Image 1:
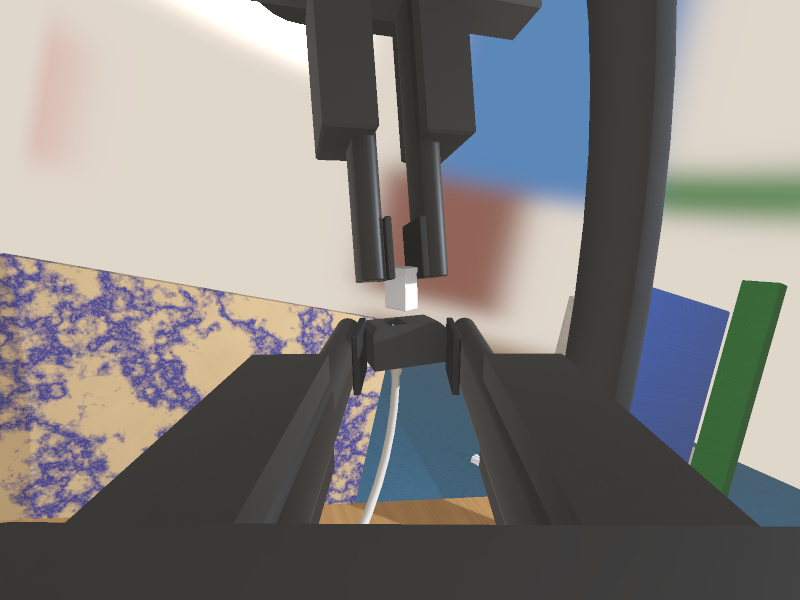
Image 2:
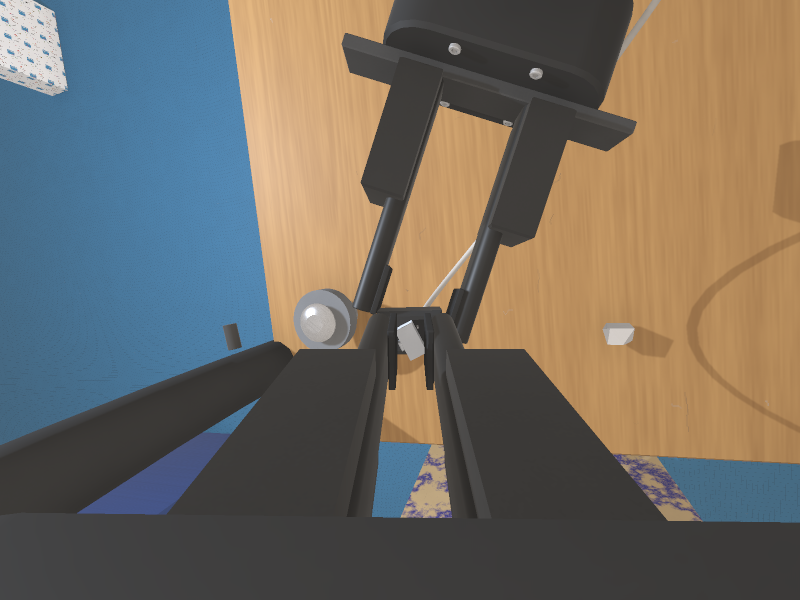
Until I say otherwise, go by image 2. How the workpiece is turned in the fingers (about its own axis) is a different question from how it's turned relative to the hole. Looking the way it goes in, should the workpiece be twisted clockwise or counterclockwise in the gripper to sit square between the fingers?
It should be twisted clockwise in the gripper.
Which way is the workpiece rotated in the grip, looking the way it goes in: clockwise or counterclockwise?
counterclockwise
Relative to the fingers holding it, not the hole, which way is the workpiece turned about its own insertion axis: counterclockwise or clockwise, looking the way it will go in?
Counterclockwise
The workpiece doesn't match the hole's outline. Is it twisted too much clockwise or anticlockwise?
anticlockwise
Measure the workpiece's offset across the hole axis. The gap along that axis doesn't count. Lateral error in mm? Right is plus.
-3.1 mm
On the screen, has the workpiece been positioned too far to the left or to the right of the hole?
It has been positioned too far to the left.
